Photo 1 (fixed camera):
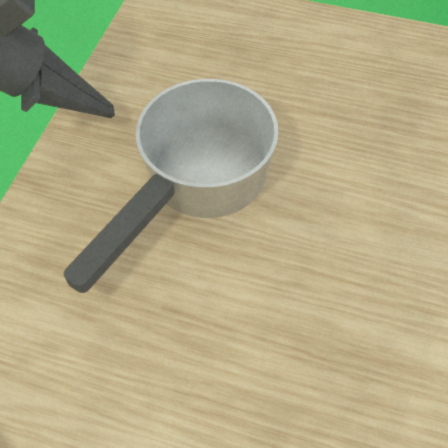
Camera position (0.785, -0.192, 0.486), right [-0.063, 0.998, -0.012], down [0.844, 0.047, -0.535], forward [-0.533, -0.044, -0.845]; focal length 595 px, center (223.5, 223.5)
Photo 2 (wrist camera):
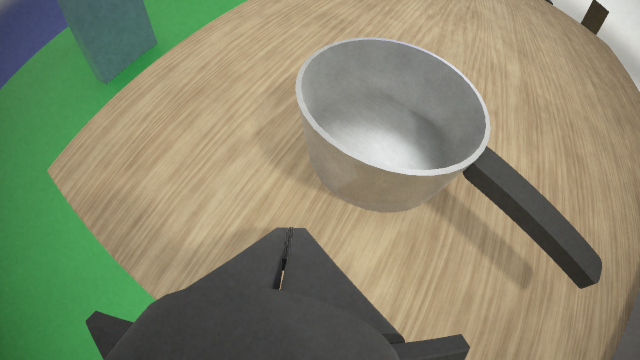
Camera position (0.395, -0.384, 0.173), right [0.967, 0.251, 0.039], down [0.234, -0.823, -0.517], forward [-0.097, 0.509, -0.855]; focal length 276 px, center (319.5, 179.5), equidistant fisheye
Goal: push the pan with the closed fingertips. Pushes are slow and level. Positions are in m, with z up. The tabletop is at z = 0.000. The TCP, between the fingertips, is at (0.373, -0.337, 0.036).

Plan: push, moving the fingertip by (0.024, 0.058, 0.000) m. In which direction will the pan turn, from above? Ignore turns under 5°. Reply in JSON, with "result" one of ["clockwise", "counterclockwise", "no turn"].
{"result": "no turn"}

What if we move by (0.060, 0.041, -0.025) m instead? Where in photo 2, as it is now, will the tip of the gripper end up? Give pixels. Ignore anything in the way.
(397, 211)

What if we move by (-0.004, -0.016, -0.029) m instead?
(279, 270)

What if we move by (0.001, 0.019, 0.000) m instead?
(302, 201)

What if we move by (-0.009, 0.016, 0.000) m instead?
(284, 202)
